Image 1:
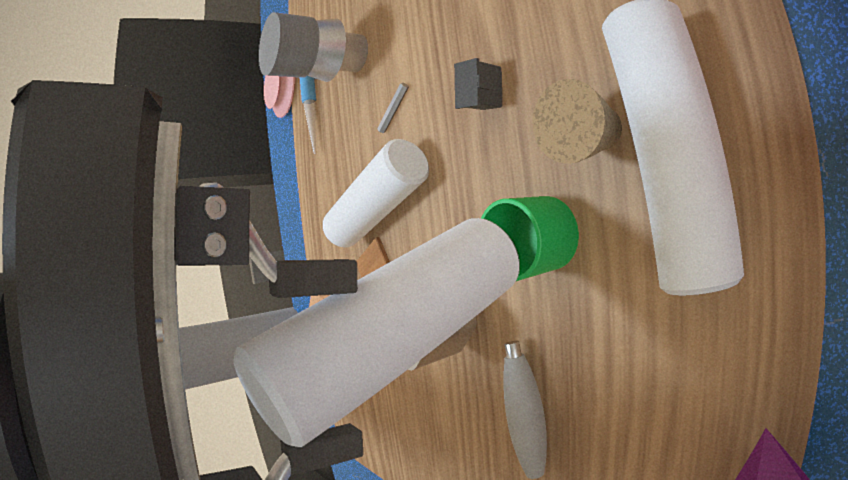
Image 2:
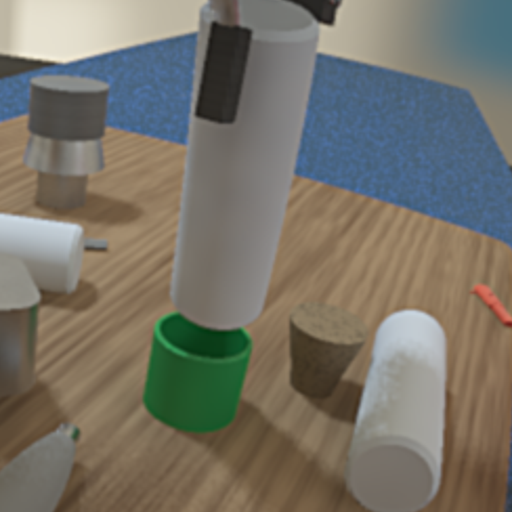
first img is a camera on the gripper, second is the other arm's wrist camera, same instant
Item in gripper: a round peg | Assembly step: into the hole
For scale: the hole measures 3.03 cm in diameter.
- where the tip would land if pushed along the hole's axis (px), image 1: [513, 249]
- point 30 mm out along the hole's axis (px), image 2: [219, 251]
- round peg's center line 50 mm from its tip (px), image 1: [390, 319]
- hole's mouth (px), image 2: [204, 334]
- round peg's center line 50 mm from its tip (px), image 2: [239, 166]
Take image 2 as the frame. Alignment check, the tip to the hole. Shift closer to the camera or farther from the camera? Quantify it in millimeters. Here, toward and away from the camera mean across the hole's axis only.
farther, 4.3 mm
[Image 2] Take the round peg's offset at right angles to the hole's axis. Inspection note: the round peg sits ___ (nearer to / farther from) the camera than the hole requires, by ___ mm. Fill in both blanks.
Nearer to, 4.3 mm
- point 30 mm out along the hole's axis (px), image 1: [452, 250]
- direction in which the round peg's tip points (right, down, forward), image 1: [0.66, -0.37, 0.65]
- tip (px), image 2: [216, 300]
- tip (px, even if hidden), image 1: [487, 254]
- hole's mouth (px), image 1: [506, 240]
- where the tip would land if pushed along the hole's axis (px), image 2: [208, 341]
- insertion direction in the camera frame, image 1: [0.76, -0.12, 0.63]
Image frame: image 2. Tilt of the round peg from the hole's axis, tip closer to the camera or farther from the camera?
farther
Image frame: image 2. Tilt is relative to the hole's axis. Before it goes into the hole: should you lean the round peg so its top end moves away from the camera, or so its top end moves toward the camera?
away
